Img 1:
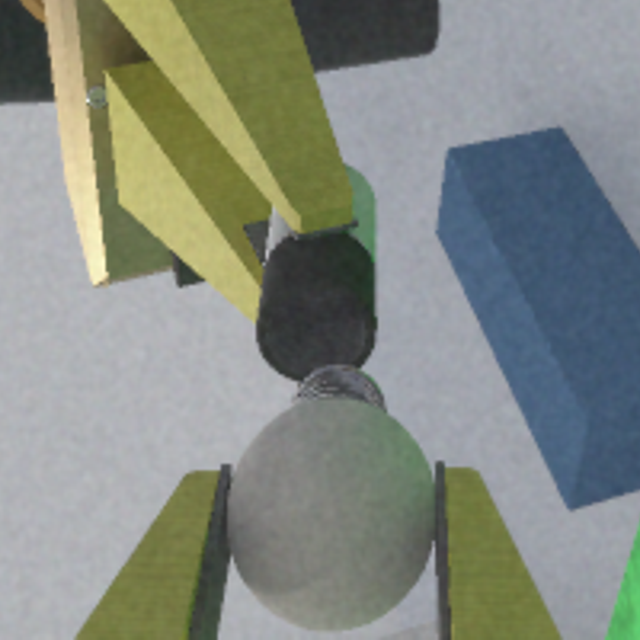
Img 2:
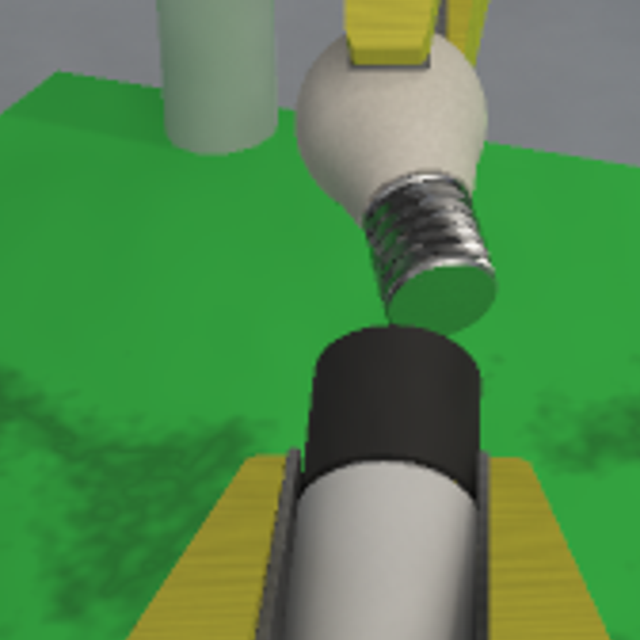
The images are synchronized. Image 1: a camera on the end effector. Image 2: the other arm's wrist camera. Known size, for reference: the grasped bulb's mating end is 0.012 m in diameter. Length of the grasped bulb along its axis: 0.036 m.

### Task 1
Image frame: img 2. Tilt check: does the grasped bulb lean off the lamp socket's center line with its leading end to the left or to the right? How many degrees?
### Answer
Right, 15°

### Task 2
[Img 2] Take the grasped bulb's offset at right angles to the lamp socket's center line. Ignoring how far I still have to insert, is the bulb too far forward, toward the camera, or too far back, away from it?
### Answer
It's too far back.

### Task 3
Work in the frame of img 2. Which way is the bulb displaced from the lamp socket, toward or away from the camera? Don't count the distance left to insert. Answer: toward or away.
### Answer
away

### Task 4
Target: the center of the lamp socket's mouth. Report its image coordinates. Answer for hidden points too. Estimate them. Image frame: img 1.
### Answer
[316, 334]

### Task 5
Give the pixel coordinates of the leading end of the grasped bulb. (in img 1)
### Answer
[338, 410]

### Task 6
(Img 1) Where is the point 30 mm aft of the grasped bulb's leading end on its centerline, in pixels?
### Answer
[331, 532]

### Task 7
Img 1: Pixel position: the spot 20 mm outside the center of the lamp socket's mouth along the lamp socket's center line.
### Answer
[309, 439]

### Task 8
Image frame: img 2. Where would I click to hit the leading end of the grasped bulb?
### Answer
[442, 301]

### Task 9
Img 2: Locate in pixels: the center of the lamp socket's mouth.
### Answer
[397, 374]

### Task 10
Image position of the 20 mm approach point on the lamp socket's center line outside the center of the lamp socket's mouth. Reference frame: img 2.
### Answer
[409, 204]

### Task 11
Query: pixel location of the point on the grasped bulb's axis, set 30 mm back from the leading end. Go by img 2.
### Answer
[383, 90]

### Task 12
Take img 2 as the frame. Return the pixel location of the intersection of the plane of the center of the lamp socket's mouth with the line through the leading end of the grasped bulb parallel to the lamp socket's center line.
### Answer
[438, 394]

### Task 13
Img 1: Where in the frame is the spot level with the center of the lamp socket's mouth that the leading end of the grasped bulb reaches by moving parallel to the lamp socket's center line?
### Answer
[340, 358]
